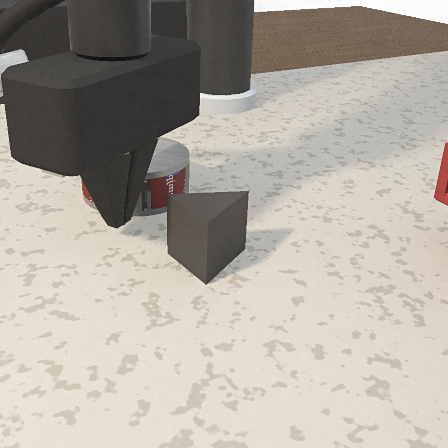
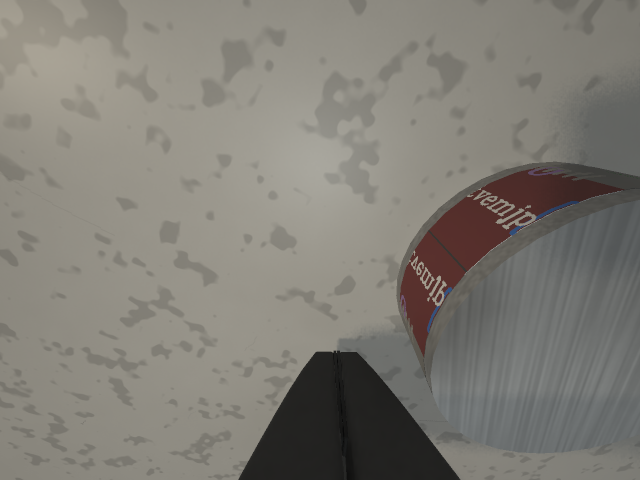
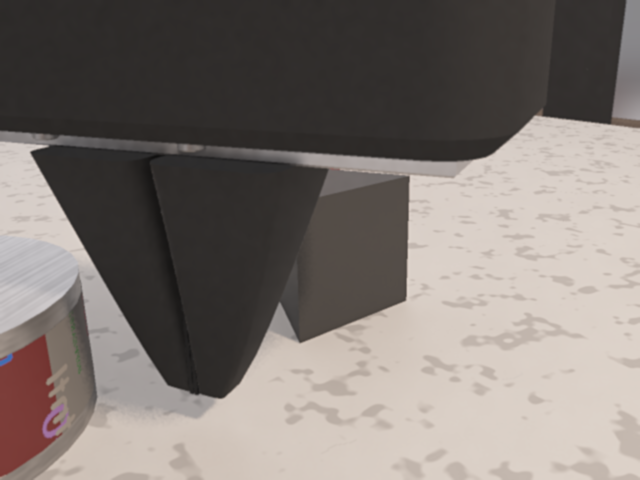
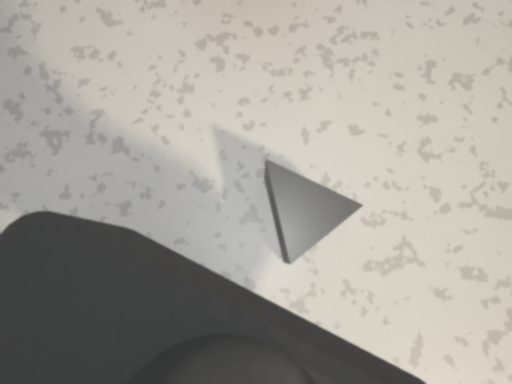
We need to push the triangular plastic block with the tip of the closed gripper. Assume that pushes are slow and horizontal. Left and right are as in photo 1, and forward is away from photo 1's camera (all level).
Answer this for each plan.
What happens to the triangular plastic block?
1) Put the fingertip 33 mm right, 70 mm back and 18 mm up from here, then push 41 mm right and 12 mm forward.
It slides, and turns counterclockwise by about 50° (seen from above).
